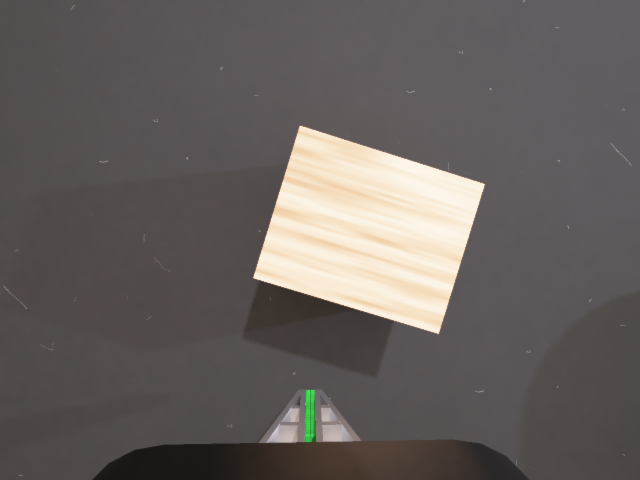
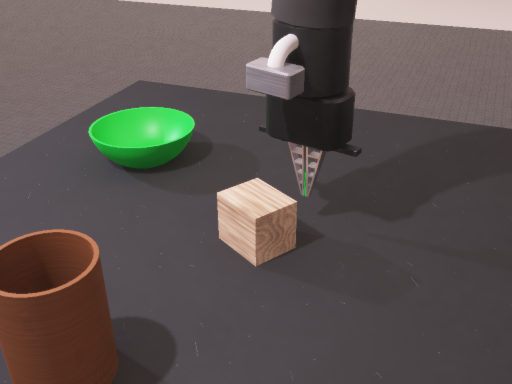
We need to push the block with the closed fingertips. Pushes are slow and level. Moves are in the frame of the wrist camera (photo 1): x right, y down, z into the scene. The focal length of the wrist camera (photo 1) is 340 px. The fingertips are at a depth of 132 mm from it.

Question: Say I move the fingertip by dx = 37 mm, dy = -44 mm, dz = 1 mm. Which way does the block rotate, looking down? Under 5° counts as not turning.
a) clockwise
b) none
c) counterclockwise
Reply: c
